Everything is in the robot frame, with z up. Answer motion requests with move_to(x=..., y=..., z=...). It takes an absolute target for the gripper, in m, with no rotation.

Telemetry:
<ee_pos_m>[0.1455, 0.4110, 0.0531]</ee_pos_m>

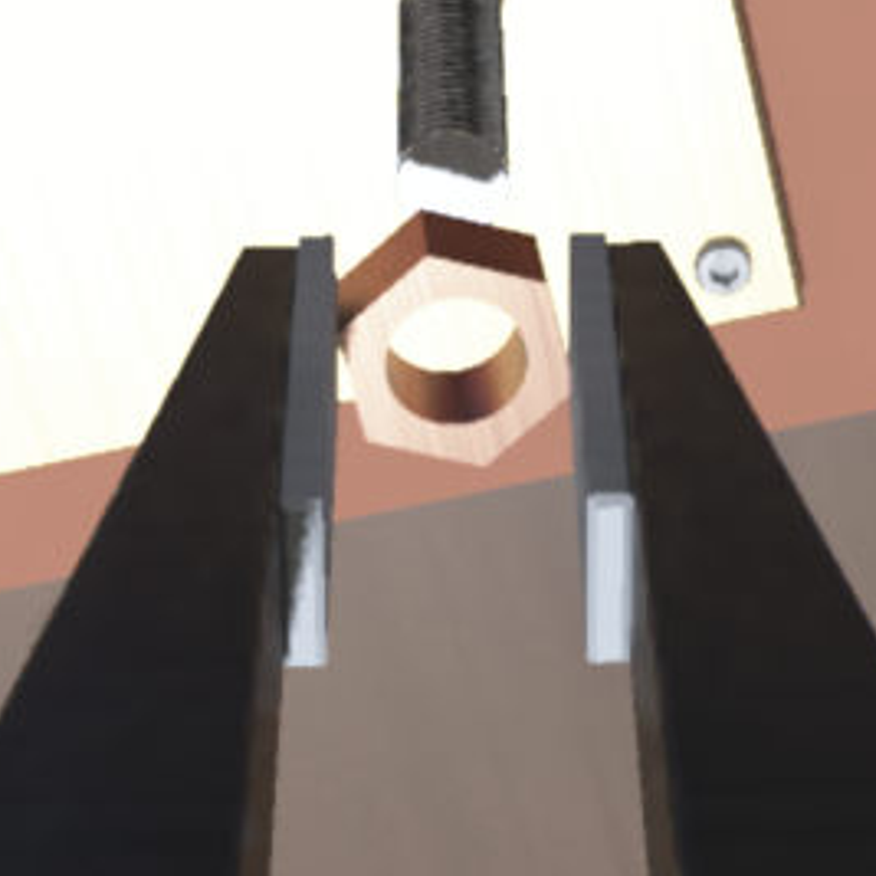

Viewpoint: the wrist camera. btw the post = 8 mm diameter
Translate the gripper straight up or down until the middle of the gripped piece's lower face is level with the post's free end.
move_to(x=0.1455, y=0.4110, z=0.0338)

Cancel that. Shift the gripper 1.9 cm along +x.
move_to(x=0.1645, y=0.4110, z=0.0531)
